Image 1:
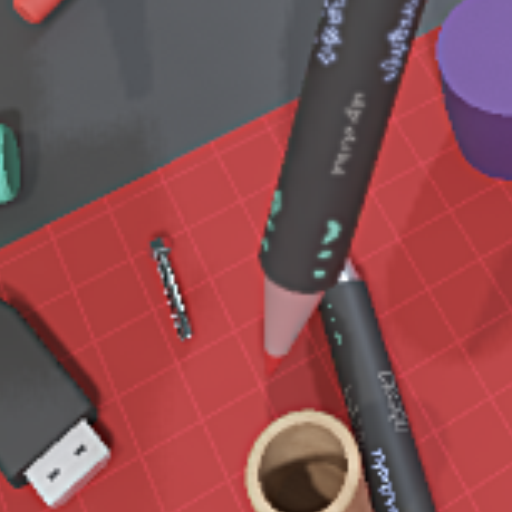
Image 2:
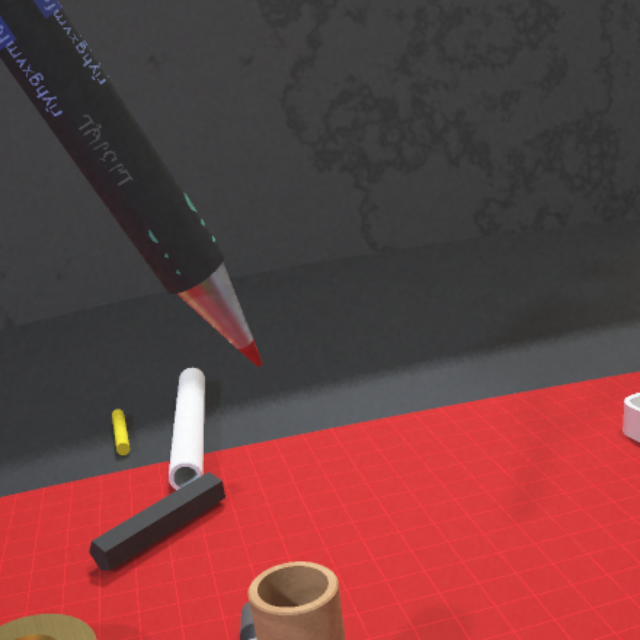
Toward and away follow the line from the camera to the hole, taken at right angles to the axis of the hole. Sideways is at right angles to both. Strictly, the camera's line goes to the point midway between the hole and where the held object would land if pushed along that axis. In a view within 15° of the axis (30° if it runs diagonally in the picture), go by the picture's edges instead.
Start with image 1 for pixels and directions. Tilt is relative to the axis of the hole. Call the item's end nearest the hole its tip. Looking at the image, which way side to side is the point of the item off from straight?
Left

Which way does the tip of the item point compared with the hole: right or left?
Left

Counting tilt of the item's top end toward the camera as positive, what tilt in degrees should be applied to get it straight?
13.7°

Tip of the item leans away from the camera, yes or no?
No

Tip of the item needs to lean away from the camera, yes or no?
Yes
